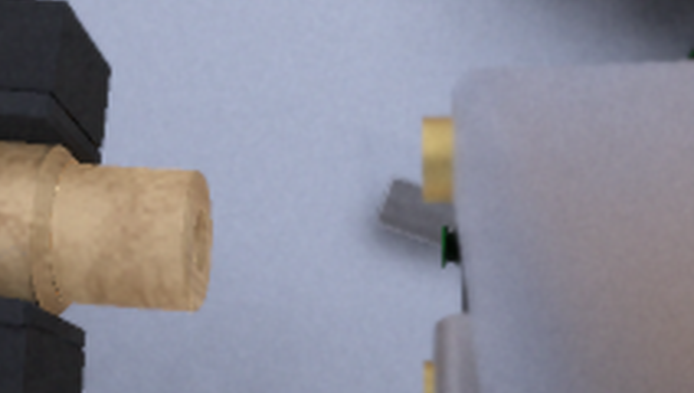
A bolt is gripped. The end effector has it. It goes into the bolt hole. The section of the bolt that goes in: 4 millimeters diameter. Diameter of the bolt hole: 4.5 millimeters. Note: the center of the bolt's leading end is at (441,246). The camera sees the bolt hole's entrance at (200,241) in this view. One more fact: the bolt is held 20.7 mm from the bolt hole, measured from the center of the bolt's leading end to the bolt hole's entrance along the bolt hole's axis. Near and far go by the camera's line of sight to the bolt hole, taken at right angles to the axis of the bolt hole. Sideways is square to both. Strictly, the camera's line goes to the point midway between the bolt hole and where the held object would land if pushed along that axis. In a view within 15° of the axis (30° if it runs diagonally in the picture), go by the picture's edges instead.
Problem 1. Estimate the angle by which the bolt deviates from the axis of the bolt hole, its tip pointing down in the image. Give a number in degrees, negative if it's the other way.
0
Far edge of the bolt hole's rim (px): (205,241)
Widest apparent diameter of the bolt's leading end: 45 px
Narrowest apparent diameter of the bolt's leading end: 1 px
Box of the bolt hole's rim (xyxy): [195, 216, 205, 266]
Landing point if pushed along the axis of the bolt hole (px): (200,242)
